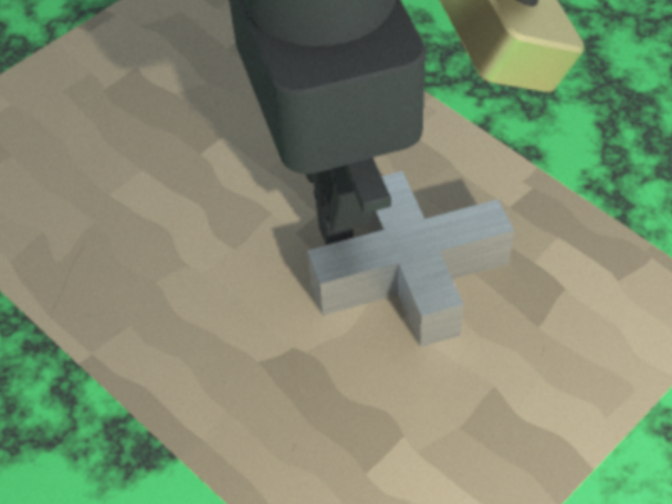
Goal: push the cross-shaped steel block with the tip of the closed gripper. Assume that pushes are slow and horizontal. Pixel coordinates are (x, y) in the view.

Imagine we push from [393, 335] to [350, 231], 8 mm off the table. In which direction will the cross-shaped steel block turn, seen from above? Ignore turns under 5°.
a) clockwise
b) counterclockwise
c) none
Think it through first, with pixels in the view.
In the view, it goes mostly up.
The center of mass is at [411, 257]. Projected to the push's height, it's at [411, 263].
The push's line passes left of the center of mass.
Pushing up, left of the center of mass, turns it clockwise.
Answer: a
